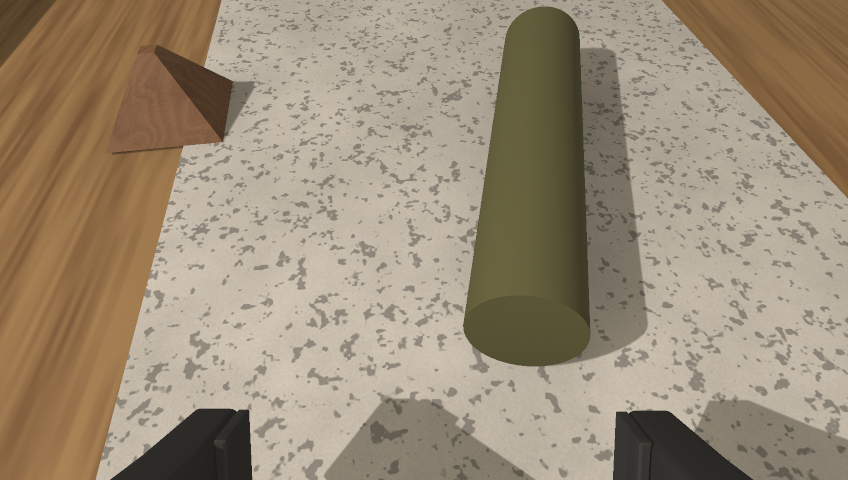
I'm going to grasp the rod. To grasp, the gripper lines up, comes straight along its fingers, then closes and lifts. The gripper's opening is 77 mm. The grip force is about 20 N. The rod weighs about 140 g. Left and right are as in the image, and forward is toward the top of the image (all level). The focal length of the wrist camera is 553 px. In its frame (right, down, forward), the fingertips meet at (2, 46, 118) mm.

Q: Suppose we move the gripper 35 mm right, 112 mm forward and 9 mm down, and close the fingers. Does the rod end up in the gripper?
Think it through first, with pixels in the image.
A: Open fingertips: (419, 155) and (633, 155)
Their height above the table: 22 mm
Way in: clear.
The fingers overlap it by 32 mm from their tips.
Width at the pads: 36 mm
Once gripped, the pads press on it about 15° from head-on.
Weight: about 140 g
Center of mass: (535, 150)
The pads can hold that.
Answer: Yes.

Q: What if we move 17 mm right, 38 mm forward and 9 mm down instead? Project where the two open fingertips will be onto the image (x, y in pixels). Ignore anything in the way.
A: (350, 326) and (634, 327)

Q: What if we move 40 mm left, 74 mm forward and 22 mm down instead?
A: (193, 260) and (423, 260)
